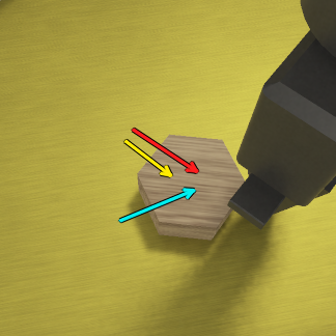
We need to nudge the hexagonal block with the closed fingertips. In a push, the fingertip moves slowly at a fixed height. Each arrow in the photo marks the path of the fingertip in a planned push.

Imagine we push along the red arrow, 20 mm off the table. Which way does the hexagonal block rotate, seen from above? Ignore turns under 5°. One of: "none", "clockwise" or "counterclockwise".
clockwise
